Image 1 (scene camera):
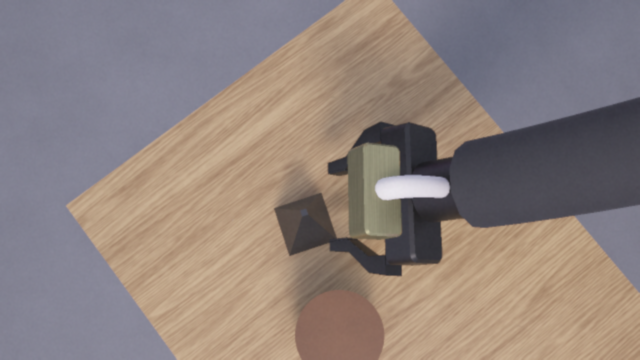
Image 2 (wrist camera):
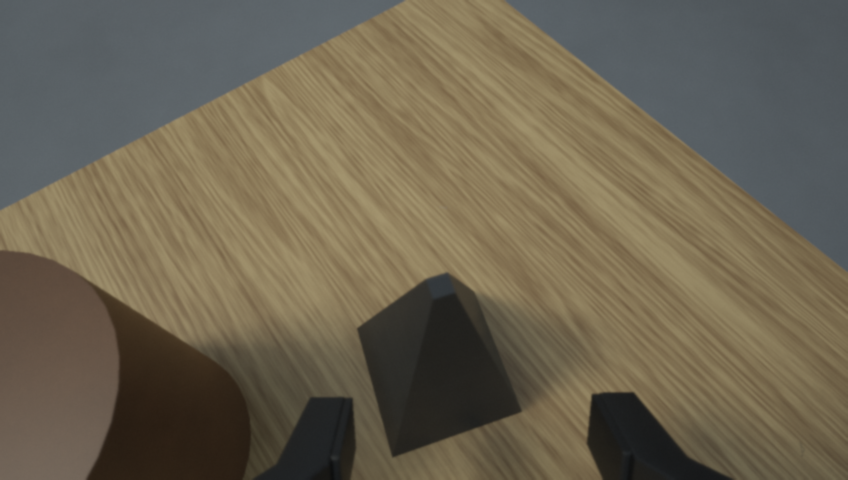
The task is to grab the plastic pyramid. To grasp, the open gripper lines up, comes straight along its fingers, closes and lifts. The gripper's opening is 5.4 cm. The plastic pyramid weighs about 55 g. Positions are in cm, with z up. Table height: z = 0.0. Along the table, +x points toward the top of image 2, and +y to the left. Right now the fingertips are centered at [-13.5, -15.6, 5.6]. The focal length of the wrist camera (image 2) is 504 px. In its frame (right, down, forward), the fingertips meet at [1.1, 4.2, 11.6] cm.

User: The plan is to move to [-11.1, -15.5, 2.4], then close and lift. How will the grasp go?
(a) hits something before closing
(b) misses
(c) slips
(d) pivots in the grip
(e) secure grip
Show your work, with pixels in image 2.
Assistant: Open fingertips: [370, 354] and [544, 351]
Their height above the table: 2.4 cm
Way in: clear.
The fingers overlap it by 2.5 cm from their tips.
Width at the pads: 3.6 cm
Once gripped, the pads press on it about 20° from head-on.
Weight: about 55 g
Center of mass: [437, 352]
The pads can hold that.
Answer: e
